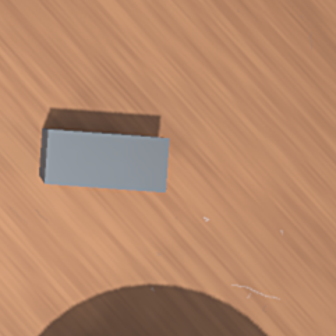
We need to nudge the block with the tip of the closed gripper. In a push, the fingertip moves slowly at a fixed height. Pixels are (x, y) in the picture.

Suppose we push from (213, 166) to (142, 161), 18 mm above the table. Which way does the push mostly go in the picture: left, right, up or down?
left

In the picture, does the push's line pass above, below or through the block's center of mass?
Through it

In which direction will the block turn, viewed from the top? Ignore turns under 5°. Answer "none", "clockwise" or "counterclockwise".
none
